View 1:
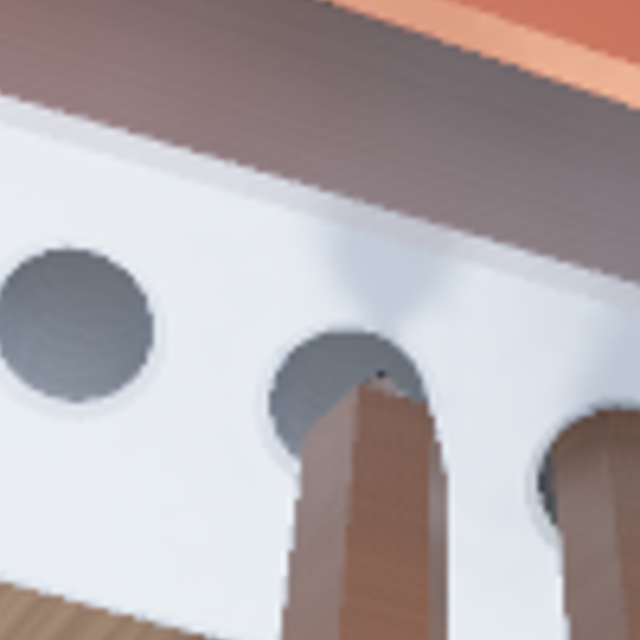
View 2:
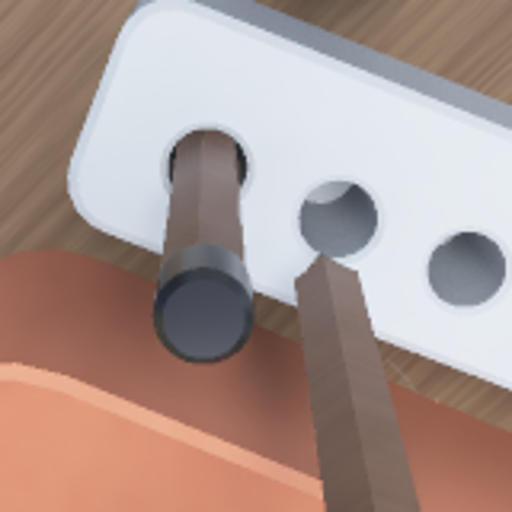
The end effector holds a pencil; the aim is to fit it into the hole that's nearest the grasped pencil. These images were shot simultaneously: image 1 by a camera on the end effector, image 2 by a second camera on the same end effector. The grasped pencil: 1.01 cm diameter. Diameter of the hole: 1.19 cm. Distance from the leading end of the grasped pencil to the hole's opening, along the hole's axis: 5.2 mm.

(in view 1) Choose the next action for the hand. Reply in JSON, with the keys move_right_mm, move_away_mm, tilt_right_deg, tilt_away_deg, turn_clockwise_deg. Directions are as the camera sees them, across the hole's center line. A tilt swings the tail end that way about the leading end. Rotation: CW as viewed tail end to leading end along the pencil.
{"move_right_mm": -2.2, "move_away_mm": 4.7, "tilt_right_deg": 0, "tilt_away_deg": 3, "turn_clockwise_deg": 0}

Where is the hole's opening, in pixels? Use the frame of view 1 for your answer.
(348, 410)

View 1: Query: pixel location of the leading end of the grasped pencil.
(380, 378)

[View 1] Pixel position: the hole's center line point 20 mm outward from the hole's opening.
(341, 519)

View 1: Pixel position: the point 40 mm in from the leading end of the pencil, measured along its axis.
(368, 581)

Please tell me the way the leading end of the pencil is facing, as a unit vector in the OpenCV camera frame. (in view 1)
[-0.02, -0.47, 0.88]

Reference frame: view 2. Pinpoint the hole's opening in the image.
(338, 220)

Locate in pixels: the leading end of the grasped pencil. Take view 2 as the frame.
(320, 256)

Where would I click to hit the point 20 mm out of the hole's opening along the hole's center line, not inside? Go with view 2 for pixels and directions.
(349, 252)

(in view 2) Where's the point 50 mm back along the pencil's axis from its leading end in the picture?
(345, 382)

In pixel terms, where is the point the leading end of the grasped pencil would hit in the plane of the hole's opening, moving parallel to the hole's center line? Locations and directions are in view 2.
(318, 248)

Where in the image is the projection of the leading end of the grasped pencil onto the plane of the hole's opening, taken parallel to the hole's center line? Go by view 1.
(381, 352)

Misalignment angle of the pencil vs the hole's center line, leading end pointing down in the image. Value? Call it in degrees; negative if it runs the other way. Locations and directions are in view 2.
-3
